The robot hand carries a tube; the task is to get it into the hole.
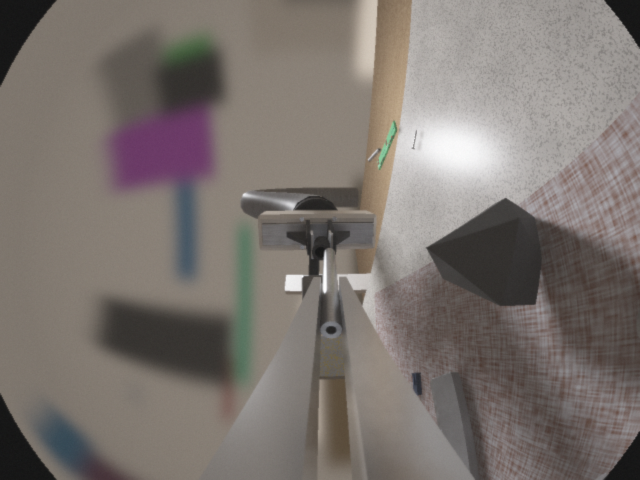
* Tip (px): [329, 253]
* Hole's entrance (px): [320, 252]
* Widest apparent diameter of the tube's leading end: 11 px
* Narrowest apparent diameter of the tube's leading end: 10 px
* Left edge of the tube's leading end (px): [323, 252]
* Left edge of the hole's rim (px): [314, 252]
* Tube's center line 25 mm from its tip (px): [329, 264]
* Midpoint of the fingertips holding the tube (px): [330, 291]
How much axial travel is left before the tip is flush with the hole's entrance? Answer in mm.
Unclear from this far: probably 0 to 18 mm. A closer look would help.
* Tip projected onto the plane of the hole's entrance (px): [329, 252]
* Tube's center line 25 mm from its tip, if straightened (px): [329, 264]
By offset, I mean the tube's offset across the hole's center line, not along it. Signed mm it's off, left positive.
-6.6 mm
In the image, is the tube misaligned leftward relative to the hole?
No
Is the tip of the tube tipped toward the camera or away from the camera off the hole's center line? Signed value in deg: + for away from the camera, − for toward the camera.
0.0
